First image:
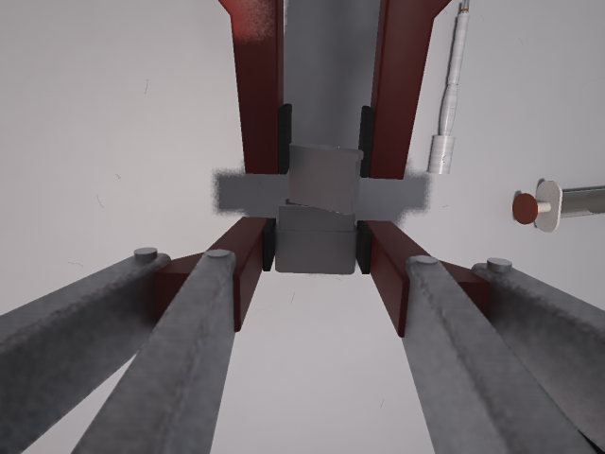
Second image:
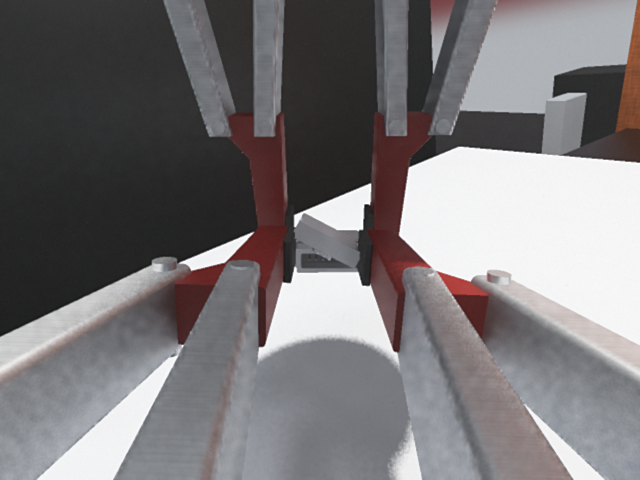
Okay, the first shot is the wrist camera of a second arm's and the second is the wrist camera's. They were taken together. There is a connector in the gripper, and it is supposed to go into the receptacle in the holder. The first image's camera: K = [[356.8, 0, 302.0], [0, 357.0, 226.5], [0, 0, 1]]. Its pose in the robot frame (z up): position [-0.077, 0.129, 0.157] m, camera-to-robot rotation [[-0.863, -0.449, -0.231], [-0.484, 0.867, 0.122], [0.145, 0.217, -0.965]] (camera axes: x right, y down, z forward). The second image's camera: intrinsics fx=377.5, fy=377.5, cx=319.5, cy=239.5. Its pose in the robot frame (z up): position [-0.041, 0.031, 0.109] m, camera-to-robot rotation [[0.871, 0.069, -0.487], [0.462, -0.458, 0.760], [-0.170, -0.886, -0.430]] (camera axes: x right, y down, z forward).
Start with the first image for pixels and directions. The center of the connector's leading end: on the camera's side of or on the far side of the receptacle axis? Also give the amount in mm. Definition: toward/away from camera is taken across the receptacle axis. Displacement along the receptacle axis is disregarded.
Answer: 11.6 mm to the camera's side

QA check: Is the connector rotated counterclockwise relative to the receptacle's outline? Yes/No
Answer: No

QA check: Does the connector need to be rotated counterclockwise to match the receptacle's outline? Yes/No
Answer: Yes

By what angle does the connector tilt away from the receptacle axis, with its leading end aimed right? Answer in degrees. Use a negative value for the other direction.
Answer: 0

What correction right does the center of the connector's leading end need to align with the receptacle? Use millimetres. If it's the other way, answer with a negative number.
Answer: -1.6

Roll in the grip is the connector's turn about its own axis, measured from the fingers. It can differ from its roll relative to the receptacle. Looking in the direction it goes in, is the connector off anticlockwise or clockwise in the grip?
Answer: clockwise

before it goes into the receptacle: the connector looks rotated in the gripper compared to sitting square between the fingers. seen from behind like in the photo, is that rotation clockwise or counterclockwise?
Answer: clockwise

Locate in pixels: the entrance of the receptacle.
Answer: (317, 202)

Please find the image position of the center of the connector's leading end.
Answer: (322, 206)

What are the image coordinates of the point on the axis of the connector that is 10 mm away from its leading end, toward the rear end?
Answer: (323, 173)

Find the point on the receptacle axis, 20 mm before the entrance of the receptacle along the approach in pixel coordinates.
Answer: (319, 141)

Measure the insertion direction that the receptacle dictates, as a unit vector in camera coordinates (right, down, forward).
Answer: [-0.02, 0.92, 0.40]

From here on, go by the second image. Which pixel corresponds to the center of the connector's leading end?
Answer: (326, 231)

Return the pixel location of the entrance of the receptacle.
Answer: (329, 260)

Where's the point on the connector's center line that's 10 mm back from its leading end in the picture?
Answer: (326, 239)

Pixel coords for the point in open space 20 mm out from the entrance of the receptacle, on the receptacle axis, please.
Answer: (330, 280)

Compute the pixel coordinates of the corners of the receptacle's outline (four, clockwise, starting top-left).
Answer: (300, 253), (358, 253), (358, 268), (300, 268)

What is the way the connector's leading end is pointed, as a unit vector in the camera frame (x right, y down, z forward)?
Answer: [0.00, -0.25, 0.97]

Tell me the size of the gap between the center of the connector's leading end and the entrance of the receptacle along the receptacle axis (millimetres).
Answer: 2.9

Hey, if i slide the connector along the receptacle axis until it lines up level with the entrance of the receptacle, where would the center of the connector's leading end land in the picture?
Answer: (326, 229)

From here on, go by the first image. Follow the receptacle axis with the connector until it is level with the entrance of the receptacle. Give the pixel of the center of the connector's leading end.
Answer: (321, 215)

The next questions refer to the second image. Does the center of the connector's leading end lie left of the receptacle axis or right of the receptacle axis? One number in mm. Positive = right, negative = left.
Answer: -0.5
